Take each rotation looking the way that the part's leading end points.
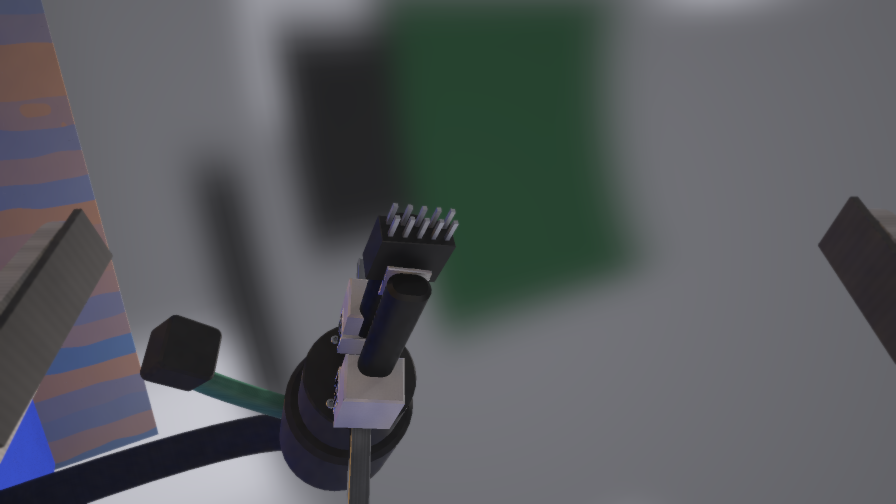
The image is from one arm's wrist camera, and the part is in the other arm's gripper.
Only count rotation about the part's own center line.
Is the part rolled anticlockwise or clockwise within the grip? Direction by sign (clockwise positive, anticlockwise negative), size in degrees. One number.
7
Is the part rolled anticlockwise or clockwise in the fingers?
clockwise
